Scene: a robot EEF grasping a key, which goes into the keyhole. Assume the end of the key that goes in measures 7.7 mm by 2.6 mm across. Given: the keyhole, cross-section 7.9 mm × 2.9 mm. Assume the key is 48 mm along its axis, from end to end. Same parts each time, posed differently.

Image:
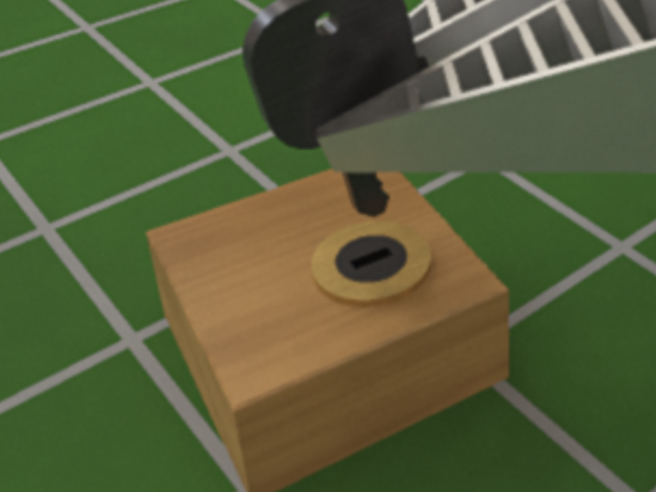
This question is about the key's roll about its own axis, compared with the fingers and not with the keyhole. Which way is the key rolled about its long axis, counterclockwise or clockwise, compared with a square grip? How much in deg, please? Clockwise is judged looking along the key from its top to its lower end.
counterclockwise, 23°

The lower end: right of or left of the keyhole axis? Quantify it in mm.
right, 1.7 mm

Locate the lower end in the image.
[376, 211]

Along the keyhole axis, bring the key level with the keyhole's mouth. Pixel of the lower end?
[380, 254]

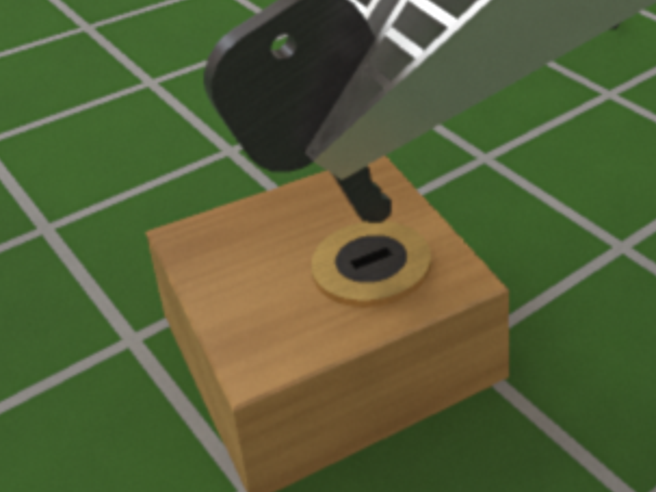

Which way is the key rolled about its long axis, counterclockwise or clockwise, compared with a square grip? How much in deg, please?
0°

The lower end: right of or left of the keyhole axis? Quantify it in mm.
right, 2.7 mm

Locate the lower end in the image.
[382, 216]

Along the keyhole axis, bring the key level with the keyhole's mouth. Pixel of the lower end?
[385, 257]

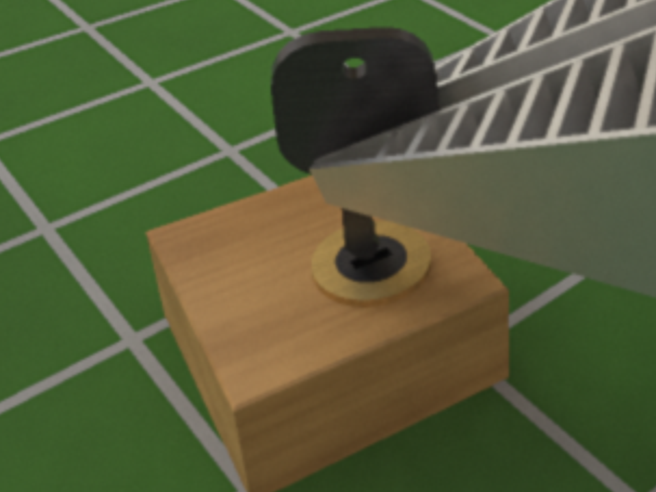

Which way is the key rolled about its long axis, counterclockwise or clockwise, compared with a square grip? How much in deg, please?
counterclockwise, 24°

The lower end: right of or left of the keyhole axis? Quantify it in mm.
left, 1.0 mm

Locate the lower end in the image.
[365, 254]

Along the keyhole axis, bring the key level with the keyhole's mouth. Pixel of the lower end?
[365, 255]

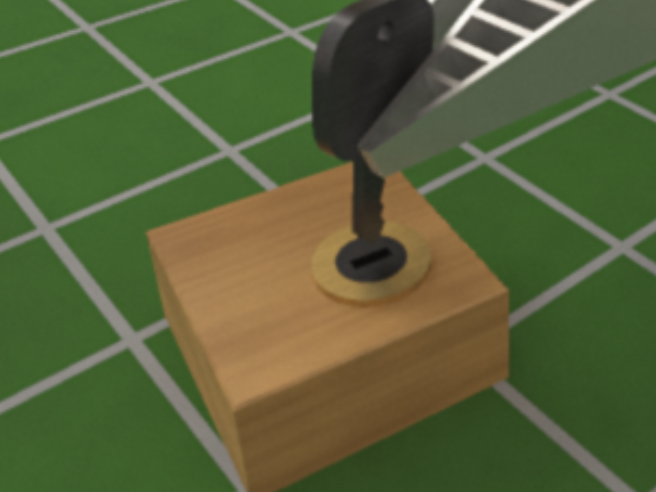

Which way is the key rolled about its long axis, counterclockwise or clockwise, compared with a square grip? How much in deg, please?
counterclockwise, 10°

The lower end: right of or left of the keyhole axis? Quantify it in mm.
right, 0.1 mm

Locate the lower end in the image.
[369, 238]

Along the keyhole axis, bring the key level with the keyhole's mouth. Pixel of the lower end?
[371, 258]

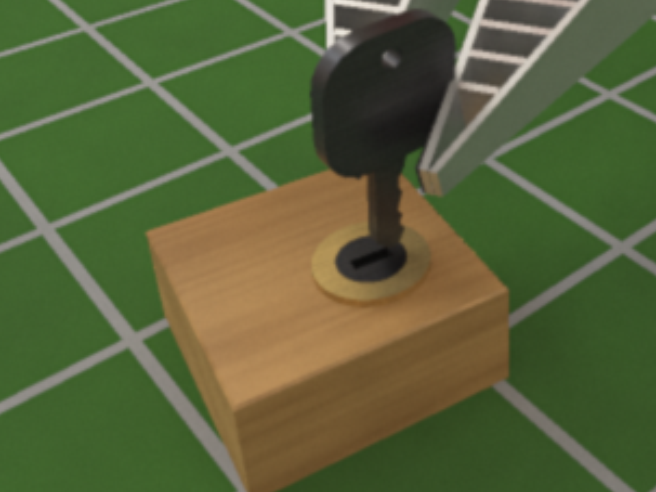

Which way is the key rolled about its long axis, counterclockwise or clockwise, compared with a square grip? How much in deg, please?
clockwise, 30°

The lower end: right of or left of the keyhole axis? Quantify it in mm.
right, 3.7 mm

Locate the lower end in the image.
[389, 242]

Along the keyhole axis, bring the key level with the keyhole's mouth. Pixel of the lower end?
[390, 249]
